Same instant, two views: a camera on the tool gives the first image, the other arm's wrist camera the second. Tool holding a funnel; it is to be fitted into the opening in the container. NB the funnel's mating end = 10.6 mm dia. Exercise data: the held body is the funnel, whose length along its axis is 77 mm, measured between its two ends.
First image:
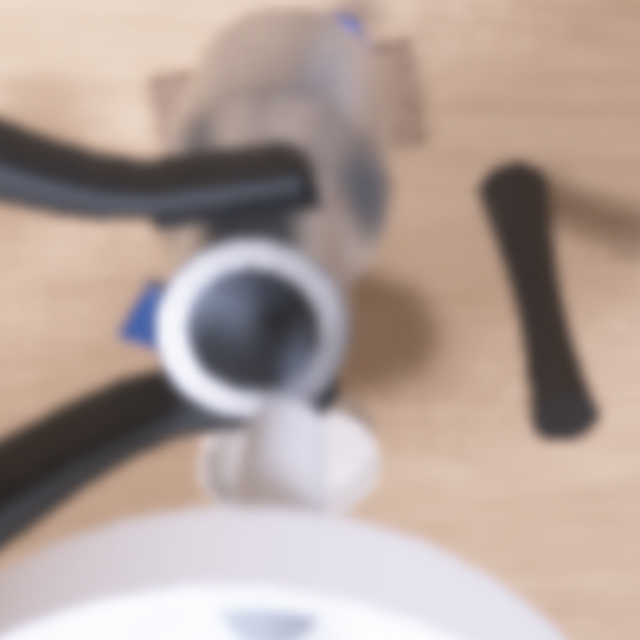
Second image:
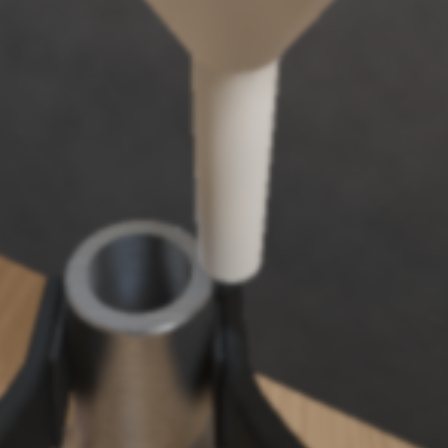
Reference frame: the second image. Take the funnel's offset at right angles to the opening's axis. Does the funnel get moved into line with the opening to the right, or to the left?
left
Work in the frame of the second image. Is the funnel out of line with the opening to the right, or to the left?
right
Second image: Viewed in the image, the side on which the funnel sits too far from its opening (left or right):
Right
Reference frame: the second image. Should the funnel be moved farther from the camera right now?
No
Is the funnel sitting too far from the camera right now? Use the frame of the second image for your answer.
Yes
